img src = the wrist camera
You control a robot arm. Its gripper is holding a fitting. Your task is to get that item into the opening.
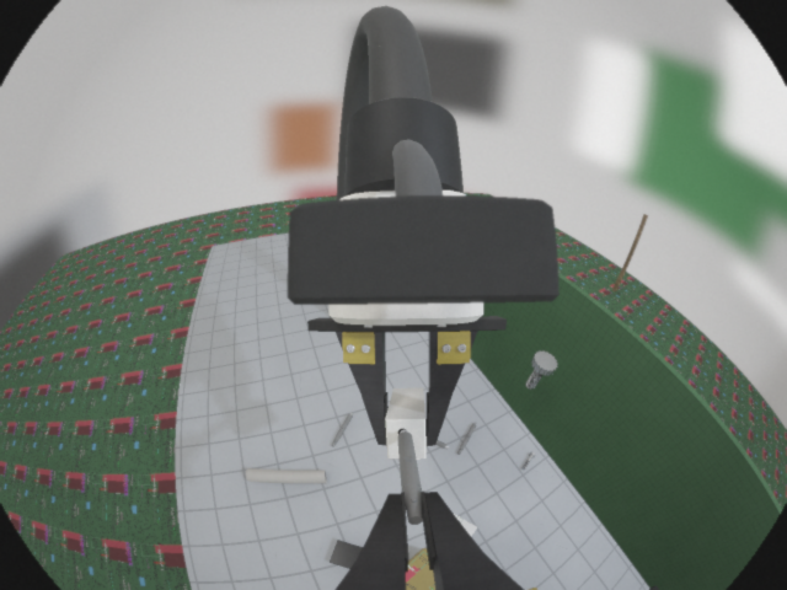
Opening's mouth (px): (402, 432)
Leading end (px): (404, 433)
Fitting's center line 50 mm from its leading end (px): (412, 495)
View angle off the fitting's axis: 31 degrees
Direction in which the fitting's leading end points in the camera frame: [-0.02, -0.03, 1.00]
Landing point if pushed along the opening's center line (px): (404, 432)
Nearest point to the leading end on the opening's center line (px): (402, 433)
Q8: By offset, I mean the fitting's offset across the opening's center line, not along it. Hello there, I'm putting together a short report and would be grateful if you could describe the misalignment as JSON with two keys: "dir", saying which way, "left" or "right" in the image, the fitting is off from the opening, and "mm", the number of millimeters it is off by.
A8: {"dir": "right", "mm": 1.1}
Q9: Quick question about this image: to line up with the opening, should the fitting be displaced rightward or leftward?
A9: It should be displaced leftward.
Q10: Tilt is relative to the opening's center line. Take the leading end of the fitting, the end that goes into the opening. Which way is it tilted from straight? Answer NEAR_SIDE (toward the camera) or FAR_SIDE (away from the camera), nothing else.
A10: NEAR_SIDE
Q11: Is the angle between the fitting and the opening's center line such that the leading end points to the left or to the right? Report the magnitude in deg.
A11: Left, 6 degrees
